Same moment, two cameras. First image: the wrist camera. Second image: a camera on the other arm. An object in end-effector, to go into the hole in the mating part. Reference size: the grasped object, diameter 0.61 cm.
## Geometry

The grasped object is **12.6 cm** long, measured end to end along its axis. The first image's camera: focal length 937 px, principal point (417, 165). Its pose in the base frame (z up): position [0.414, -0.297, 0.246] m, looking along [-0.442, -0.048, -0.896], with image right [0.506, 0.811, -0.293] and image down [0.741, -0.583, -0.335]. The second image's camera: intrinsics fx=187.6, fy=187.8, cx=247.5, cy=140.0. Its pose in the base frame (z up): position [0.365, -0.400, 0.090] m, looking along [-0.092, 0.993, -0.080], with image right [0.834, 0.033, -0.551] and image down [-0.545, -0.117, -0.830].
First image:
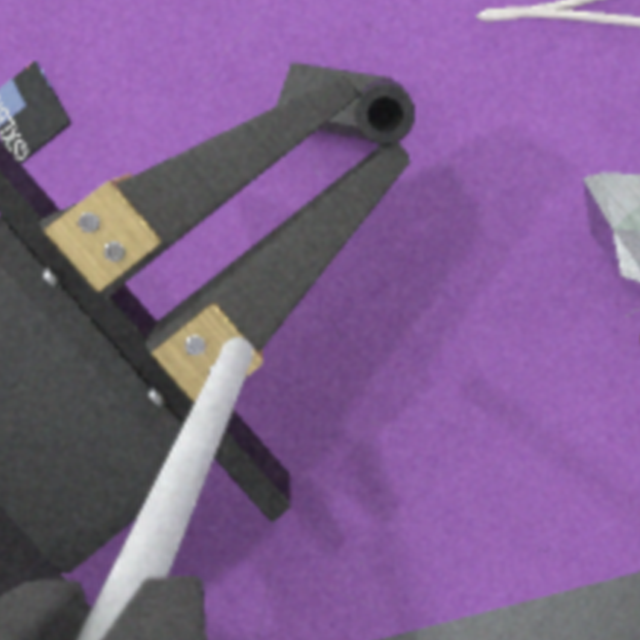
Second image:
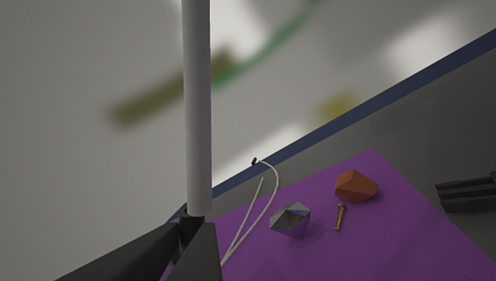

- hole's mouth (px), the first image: (385, 114)
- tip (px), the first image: (237, 352)
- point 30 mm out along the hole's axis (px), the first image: (386, 127)
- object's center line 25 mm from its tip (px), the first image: (216, 401)
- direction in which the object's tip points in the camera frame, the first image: [-0.04, -0.14, 0.99]
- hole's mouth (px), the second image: (191, 209)
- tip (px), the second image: (199, 210)
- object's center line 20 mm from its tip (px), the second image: (198, 130)
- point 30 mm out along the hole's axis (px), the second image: (190, 154)
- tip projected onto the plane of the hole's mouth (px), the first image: (255, 313)

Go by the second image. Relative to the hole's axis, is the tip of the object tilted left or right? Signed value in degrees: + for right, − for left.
0

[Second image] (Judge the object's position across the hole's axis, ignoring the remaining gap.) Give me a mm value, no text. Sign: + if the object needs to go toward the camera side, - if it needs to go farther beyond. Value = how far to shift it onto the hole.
-53.9

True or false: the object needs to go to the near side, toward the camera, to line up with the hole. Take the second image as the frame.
False

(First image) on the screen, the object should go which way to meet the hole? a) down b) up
b

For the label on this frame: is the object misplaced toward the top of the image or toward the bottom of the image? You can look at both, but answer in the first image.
Bottom
